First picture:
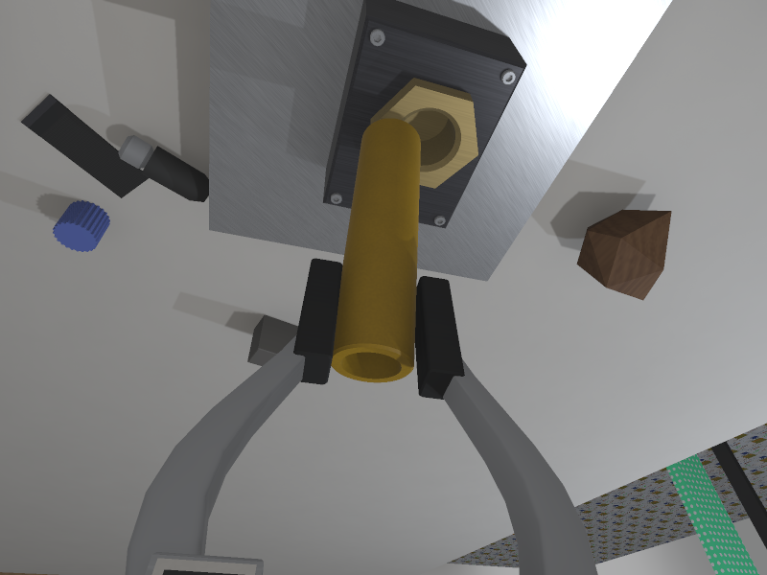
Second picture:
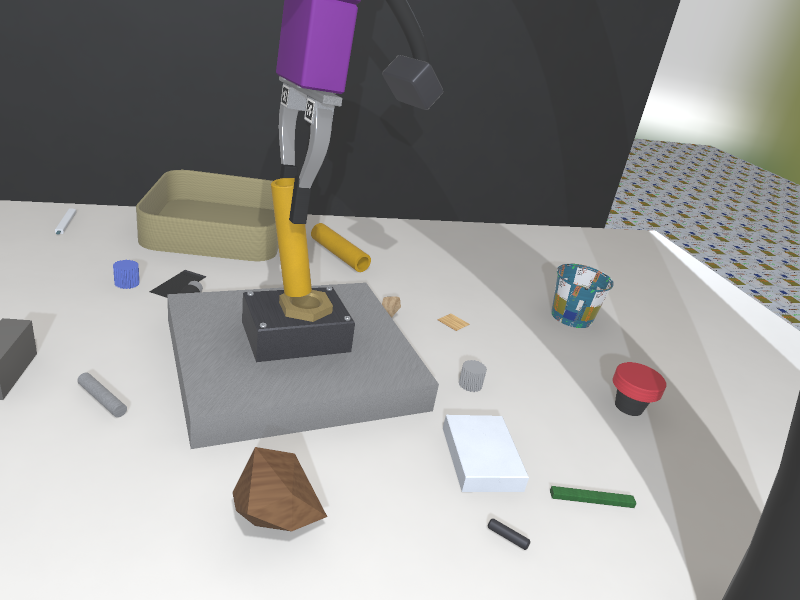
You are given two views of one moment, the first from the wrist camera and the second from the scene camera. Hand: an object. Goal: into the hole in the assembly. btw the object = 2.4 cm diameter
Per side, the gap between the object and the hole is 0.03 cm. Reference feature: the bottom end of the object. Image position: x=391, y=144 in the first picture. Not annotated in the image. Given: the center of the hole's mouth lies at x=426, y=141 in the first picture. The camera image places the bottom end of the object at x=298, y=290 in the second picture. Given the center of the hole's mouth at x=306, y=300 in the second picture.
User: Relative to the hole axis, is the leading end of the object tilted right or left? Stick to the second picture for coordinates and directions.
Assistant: Right
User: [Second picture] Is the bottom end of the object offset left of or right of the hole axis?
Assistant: Left
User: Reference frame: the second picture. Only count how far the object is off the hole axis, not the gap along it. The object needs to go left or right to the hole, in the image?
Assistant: Right
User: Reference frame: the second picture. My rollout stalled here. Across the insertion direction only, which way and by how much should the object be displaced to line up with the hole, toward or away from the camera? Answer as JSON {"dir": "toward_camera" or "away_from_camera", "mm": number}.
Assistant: {"dir": "toward_camera", "mm": 12.3}
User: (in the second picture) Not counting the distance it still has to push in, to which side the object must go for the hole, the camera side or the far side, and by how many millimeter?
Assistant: To the camera side, 12.3 mm.
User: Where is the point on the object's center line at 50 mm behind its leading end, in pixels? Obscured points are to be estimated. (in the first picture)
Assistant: x=382, y=237
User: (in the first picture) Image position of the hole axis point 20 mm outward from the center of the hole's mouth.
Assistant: x=431, y=168
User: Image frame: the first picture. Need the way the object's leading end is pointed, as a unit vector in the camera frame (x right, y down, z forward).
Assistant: [0.07, -0.82, 0.57]
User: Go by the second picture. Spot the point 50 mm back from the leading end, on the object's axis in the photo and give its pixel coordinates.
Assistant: x=292, y=237
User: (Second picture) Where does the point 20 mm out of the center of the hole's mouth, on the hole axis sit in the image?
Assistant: x=308, y=279
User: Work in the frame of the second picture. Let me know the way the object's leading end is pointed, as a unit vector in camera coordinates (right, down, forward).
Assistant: [0.02, 0.87, 0.49]
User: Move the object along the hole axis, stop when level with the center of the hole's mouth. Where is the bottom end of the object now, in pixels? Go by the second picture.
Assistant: x=297, y=292
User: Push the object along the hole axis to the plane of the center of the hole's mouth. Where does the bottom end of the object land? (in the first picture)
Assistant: x=390, y=141
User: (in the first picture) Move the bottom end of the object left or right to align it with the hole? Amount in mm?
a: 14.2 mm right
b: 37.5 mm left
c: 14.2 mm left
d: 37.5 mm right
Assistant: a
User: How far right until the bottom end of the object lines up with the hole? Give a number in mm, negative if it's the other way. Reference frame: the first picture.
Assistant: 14.2
